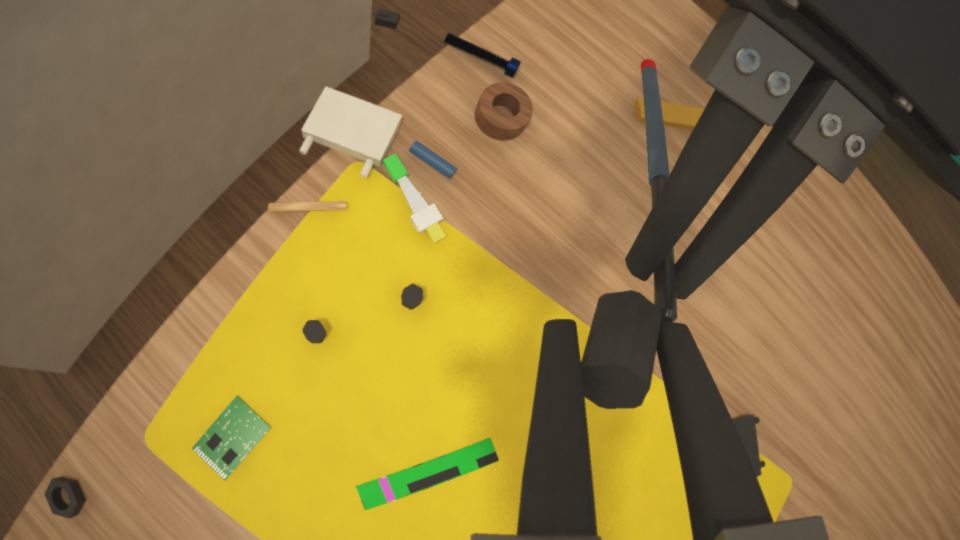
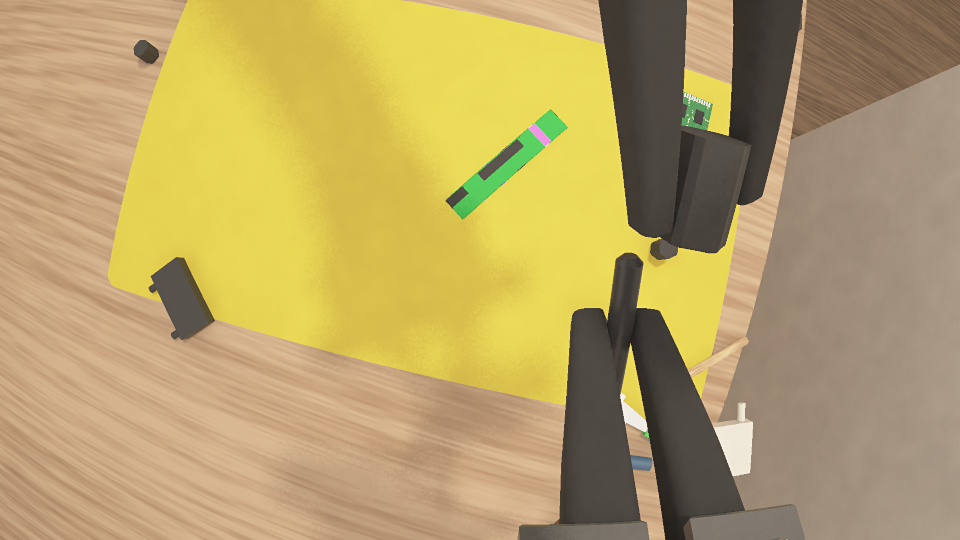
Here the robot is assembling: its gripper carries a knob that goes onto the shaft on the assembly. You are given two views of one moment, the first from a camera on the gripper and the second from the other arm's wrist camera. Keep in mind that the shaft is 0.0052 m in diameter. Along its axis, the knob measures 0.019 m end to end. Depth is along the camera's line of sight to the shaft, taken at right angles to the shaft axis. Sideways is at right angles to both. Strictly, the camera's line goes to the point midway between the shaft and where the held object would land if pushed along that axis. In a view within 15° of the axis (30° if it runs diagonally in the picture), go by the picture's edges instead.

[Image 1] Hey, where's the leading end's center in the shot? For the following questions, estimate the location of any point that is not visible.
(627, 313)
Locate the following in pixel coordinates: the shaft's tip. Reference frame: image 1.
(665, 320)
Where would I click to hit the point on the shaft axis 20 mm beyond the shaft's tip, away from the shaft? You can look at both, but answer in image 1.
(665, 398)
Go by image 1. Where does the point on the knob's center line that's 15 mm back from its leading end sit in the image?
(615, 371)
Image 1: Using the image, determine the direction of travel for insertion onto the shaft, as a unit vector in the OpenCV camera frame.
[0.21, -0.67, 0.71]
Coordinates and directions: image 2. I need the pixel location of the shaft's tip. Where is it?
(630, 255)
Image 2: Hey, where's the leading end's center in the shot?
(687, 238)
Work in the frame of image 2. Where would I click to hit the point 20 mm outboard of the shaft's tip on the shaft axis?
(643, 145)
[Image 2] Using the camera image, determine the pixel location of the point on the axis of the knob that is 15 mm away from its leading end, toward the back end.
(707, 156)
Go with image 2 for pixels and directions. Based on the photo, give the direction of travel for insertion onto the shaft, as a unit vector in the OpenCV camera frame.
[-0.01, 0.90, 0.44]
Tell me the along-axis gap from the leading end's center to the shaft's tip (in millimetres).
4 mm
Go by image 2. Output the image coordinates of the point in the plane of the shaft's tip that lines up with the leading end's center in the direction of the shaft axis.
(684, 257)
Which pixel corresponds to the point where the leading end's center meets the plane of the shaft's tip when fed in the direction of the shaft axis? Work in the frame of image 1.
(628, 300)
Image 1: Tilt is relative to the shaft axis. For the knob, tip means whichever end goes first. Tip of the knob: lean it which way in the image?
Left
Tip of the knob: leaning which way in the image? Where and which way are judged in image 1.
Right
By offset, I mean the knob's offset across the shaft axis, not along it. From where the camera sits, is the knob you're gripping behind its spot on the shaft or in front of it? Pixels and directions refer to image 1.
In front
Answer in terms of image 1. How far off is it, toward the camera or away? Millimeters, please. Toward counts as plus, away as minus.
+6 mm
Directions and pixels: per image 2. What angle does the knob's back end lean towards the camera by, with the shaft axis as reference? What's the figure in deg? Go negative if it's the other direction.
-4
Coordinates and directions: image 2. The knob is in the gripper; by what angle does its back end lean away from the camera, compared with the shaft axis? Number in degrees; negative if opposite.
4
